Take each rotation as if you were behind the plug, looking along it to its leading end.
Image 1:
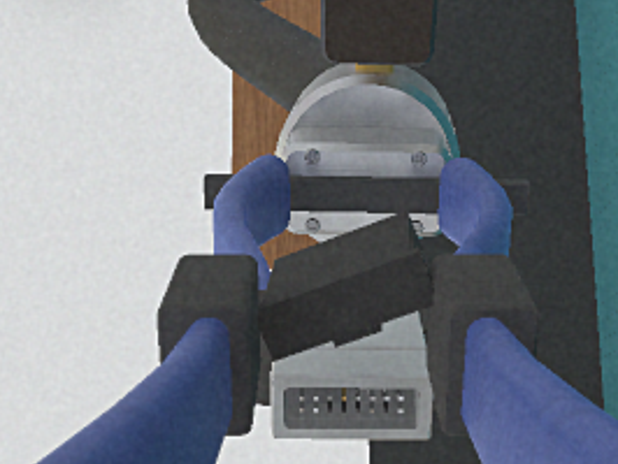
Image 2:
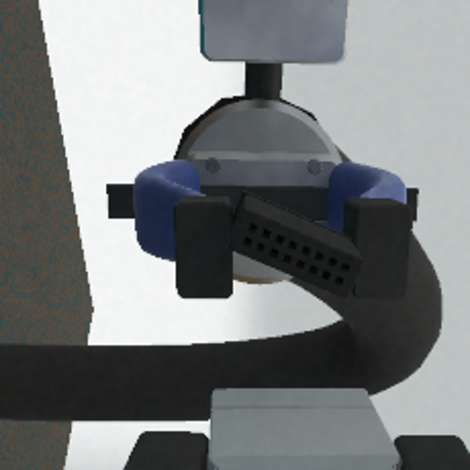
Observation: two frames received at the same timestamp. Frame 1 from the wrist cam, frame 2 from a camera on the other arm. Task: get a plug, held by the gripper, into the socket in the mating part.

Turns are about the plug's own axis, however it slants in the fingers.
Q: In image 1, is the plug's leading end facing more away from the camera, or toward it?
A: Away
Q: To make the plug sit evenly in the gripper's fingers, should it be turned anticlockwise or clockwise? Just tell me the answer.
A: Clockwise
